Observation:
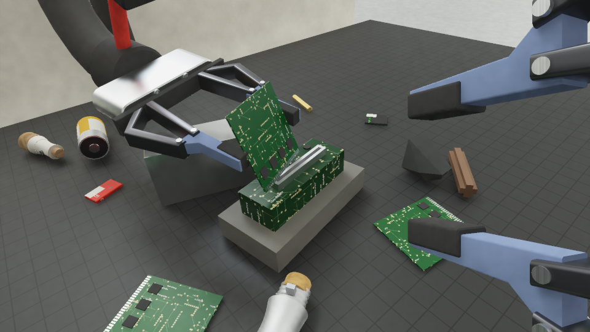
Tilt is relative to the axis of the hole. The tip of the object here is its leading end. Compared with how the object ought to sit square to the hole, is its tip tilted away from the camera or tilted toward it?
Toward it
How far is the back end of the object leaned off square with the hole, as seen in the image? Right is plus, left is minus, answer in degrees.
-18°
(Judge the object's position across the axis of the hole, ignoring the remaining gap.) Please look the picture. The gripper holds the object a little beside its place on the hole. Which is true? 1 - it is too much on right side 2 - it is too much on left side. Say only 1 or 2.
2
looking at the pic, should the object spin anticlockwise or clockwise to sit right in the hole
clockwise
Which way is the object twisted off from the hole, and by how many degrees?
Counterclockwise, 11°
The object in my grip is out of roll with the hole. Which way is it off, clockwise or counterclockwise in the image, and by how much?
Counterclockwise, by 11°.
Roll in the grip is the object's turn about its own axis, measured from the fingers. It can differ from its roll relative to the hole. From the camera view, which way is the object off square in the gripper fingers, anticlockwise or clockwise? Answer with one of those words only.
anticlockwise
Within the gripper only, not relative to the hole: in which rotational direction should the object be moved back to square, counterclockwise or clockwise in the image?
Clockwise
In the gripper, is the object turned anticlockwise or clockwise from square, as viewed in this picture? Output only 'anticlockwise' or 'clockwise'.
anticlockwise
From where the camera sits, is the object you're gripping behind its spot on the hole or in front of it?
In front
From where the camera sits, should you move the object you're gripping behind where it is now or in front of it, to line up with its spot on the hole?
Behind
